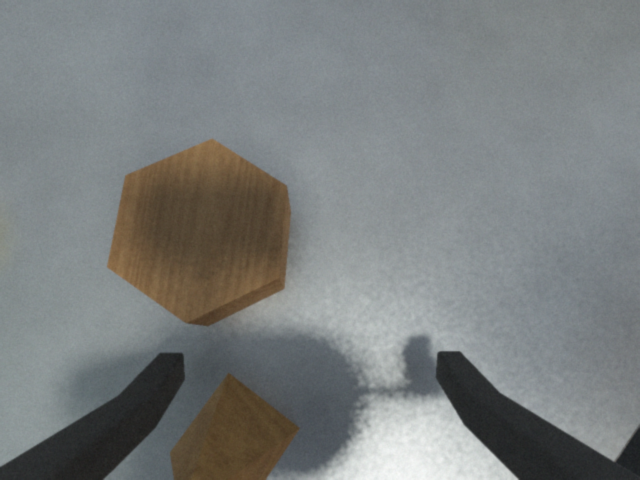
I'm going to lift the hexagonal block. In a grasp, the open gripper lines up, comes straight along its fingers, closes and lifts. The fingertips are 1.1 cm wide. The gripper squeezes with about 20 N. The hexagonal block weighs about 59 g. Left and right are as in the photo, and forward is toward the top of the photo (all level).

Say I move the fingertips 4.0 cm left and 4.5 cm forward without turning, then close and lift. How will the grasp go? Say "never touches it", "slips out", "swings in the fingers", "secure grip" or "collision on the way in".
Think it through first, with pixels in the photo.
Open fingertips: (87, 243) and (322, 243)
Their height above the table: 2.4 cm
Way in: clear.
The fingers overlap it by 1.0 cm from their tips.
Width at the pads: 6.1 cm
Once gripped, the pads press on it head-on.
Weight: about 59 g
Center of mass: (210, 235)
The pads can hold that.
Answer: secure grip

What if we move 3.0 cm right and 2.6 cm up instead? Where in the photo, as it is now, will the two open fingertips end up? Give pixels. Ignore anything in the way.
(260, 372) and (565, 370)

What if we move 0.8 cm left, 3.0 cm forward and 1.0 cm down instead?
(178, 285) and (402, 285)

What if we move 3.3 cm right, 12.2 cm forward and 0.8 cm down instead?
(287, 81) and (483, 83)
